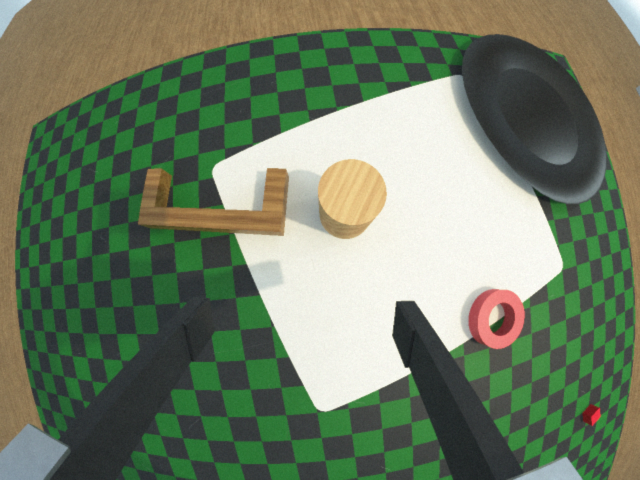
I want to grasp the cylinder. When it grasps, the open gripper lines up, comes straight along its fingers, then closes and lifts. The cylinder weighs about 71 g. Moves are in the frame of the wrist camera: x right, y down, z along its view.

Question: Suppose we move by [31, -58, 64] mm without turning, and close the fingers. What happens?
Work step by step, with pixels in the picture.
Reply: Open fingertips: [289, 206] and [414, 208]
Their height above the table: 68 mm
Way in: clear.
The fingers overlap it by 4 mm from their tips.
They meet a corner or a slope.
That's too steep for friction to hold.
Answer: It slips out of the fingers as they lift.

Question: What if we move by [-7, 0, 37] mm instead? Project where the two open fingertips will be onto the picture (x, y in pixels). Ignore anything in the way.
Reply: [223, 299] and [366, 302]

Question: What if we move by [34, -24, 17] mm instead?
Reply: [286, 262] and [448, 262]

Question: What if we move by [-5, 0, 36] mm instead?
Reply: [225, 299] and [369, 302]

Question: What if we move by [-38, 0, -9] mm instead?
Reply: [138, 313] and [310, 325]
